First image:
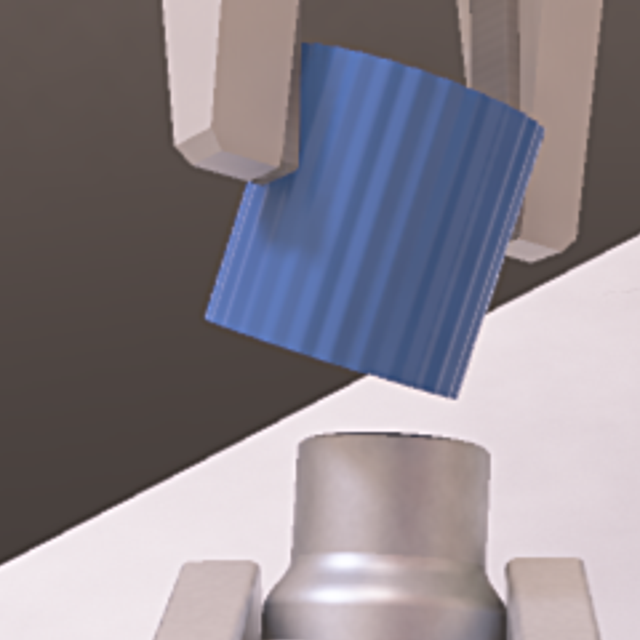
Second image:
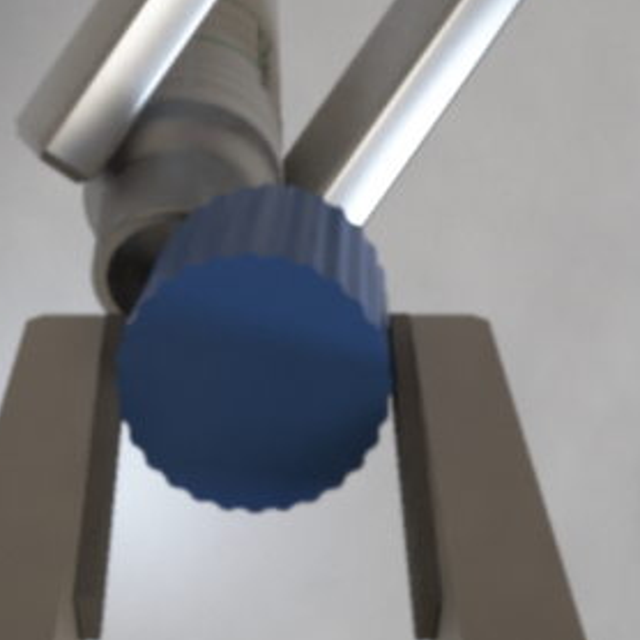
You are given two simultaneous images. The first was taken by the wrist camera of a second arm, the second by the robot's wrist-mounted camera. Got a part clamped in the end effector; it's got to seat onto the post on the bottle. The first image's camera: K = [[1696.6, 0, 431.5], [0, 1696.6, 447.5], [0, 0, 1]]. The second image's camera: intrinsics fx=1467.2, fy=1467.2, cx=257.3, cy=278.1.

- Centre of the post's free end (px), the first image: (394, 447)
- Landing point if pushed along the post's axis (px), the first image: (327, 429)
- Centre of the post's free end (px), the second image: (176, 280)
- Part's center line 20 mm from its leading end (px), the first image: (403, 136)
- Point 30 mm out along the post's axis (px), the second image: (160, 487)

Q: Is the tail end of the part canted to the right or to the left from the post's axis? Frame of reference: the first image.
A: Right
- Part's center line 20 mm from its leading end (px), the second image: (255, 369)

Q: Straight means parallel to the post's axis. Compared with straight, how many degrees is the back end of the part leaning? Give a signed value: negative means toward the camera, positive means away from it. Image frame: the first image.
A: -13°

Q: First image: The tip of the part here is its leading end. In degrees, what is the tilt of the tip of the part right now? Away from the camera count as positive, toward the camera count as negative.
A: +13°
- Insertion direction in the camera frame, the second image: [0.00, -0.59, 0.81]
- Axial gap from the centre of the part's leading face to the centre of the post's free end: 6 mm
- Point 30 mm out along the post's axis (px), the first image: (410, 128)

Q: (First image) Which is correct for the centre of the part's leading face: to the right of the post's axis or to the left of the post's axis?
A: Left

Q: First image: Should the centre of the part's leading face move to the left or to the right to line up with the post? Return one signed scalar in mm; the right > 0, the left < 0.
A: 6
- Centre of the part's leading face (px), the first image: (331, 359)
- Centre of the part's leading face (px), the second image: (270, 297)
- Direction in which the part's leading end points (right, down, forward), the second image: [0.07, -0.29, 0.95]

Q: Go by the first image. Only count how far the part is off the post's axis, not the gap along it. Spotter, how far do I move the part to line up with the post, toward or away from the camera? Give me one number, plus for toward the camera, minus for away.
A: -8 mm
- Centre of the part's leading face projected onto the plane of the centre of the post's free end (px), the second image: (269, 261)

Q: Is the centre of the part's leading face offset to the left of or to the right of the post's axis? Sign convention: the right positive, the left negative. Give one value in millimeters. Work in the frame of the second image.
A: 9

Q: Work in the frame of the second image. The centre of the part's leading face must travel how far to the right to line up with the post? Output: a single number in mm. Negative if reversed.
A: -9
